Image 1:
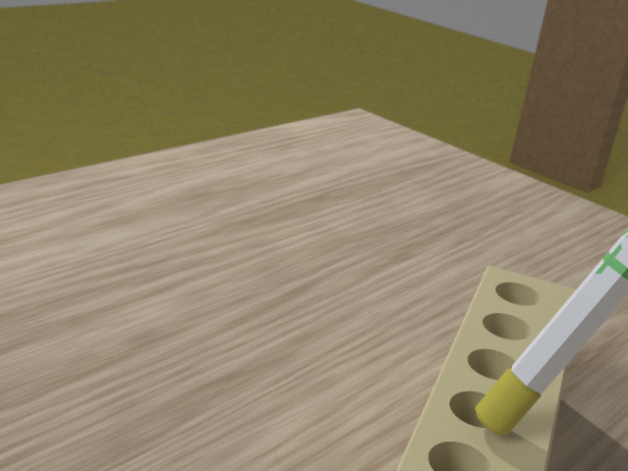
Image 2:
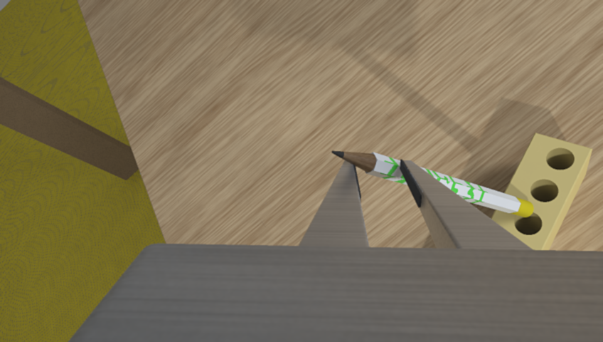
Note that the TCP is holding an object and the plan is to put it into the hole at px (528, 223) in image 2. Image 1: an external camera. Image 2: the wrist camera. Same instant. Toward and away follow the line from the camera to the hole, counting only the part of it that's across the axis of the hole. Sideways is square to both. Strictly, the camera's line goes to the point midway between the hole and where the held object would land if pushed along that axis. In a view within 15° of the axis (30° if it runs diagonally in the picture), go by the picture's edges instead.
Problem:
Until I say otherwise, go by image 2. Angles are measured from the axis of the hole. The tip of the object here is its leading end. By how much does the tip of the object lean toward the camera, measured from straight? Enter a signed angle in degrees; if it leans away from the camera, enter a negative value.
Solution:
-7°
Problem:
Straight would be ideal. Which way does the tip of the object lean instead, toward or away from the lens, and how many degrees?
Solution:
Away from the lens, 7°
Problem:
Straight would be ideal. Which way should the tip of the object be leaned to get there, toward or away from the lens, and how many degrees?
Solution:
Toward the lens, 7°
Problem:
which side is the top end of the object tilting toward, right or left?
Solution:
left
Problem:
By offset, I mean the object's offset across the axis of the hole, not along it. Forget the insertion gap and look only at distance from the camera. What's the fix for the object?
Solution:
Move it toward the camera.
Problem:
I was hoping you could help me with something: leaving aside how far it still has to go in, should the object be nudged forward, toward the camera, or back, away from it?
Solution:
forward
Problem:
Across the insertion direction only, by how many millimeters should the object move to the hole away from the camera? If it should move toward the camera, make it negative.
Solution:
-8 mm
